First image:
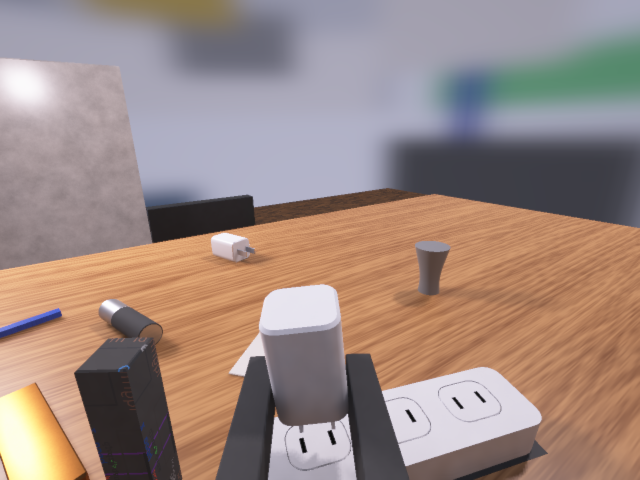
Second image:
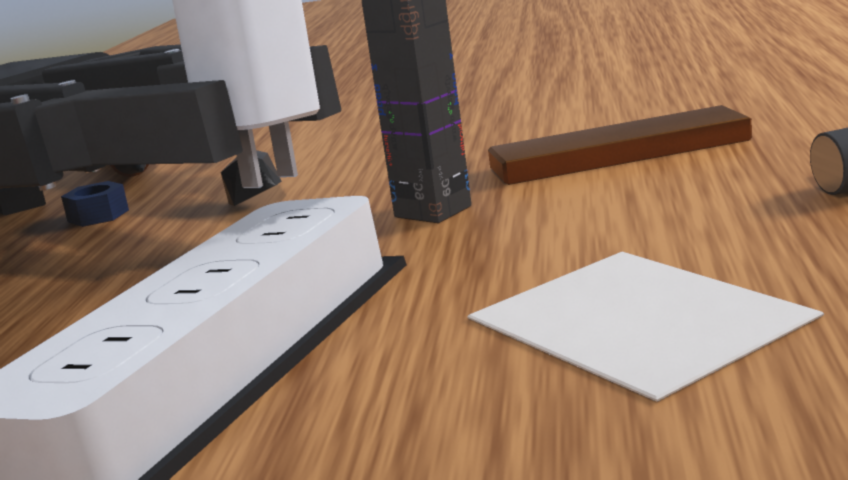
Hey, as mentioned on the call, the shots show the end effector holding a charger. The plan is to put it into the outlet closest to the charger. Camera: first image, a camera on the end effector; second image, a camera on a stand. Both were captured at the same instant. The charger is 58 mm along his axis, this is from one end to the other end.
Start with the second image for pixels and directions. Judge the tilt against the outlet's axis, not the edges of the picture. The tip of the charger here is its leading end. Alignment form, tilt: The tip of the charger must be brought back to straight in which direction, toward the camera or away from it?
The tip must be brought back 4.5° away from the camera.
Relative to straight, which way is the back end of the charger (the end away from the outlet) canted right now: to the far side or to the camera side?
Far side
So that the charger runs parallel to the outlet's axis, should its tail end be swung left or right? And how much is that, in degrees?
left, 3.7°
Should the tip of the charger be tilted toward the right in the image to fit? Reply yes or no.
yes
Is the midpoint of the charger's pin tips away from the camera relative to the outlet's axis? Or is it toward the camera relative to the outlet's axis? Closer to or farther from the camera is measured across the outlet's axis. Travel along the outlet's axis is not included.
away
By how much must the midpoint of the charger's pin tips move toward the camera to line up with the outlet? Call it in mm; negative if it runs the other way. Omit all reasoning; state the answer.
1.4
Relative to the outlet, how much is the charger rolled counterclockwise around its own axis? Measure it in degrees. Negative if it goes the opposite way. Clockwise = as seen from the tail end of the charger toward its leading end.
-14.2
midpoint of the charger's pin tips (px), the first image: x=317, y=424
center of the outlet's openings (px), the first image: x=317, y=441
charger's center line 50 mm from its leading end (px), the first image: x=302, y=323
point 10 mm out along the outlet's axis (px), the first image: x=317, y=424
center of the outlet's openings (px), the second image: x=285, y=225
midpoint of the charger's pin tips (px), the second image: x=270, y=182
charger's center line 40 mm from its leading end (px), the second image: x=242, y=29
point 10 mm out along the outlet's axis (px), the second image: x=276, y=189
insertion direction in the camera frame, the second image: [0.20, 0.93, 0.30]
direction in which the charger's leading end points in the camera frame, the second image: [0.15, 0.96, 0.22]
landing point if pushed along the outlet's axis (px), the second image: x=281, y=225
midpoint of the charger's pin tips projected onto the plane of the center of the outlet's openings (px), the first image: x=317, y=445
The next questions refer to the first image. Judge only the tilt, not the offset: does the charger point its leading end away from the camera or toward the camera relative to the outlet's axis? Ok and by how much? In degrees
away, 1.2°
